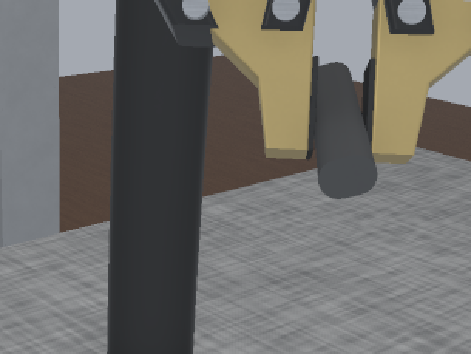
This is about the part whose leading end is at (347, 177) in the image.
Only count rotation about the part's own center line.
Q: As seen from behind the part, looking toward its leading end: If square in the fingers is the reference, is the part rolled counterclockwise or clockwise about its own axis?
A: Clockwise
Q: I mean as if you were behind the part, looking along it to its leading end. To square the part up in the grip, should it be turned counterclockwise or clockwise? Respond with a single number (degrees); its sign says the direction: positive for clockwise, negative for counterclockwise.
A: -17.6
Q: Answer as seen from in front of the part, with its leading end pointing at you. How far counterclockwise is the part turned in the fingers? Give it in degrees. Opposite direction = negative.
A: +17.6
